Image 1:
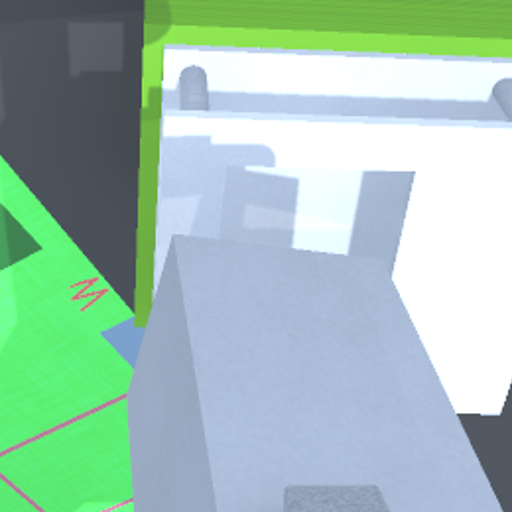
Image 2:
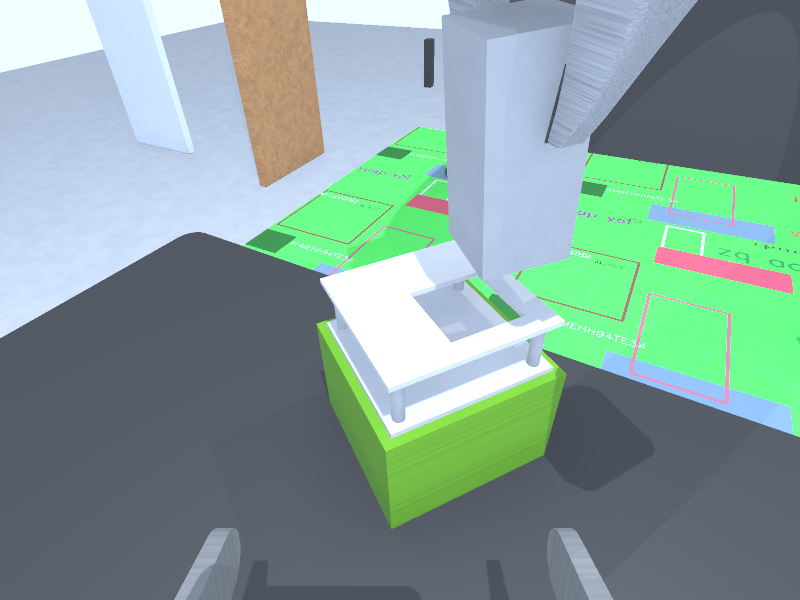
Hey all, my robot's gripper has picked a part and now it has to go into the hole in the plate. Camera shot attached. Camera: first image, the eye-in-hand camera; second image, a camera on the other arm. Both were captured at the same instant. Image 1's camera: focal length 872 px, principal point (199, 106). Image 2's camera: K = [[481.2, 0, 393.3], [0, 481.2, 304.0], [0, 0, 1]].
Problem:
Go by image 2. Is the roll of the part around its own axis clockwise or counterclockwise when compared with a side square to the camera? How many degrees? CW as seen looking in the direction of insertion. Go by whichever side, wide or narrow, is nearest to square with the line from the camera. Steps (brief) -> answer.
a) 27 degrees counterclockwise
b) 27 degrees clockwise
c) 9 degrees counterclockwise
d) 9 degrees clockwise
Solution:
Across its tip, its midline runs from (464, 255) to (546, 234)
Square to the camera, that would run from (461, 243) to (552, 245)
So it's rolled about 27° counterclockwise
So: a

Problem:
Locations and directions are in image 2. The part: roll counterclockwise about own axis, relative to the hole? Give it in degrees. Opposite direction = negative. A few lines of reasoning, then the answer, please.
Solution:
Across its tip, its midline runs from (464, 255) to (546, 234)
Matched to the hole, that would run from (468, 259) to (541, 230)
So it's rolled about 11° clockwise
So: -11

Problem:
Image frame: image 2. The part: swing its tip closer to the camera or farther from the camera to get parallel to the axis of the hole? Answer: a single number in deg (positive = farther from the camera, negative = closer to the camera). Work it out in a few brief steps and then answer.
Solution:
Tip at (506, 244)
50 mm back along its center line: (514, 96)
If it were straight, that would be at (526, 92)
The difference has a component of 3.4 px closer to the camera
At about 1.02 px/mm, that's 3.4 / 1.02 = 3.3 mm
Its back end leans asin(3.3 / 50) = 4° that way, so its tip points farther from the camera
So: -4

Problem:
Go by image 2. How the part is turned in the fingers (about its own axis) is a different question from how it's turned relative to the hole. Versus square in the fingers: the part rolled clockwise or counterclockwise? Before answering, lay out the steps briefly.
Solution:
Across its tip, its midline runs from (464, 255) to (546, 234)
Square in the fingers, that would run from (469, 260) to (540, 229)
So it's rolled about 13° clockwise
So: Clockwise

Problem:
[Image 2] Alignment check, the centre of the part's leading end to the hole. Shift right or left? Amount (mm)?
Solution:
12.0 mm left

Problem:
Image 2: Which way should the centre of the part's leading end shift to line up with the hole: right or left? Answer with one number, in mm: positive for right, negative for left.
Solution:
-12.0

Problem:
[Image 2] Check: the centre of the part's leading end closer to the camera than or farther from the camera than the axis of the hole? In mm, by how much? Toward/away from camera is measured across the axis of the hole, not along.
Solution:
4.9 mm farther

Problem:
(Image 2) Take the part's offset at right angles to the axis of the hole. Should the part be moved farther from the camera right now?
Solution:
No
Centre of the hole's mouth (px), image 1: (309, 243)
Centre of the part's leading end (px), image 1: (251, 329)
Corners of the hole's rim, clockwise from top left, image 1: (226, 165), (415, 171), (383, 313), (213, 309)
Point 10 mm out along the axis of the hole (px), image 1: (318, 283)
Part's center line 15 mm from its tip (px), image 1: (271, 411)
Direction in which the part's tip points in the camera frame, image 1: [-0.12, -0.49, 0.86]
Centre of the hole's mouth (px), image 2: (465, 304)
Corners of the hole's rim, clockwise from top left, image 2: (409, 293), (477, 271), (525, 315), (451, 342)
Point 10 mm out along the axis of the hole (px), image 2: (467, 282)
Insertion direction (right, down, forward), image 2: [0.03, 0.78, 0.63]
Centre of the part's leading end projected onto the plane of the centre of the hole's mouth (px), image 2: (498, 299)
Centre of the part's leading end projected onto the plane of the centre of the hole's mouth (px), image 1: (238, 226)

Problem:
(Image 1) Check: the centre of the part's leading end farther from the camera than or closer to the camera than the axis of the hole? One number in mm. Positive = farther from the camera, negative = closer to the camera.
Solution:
-6.2
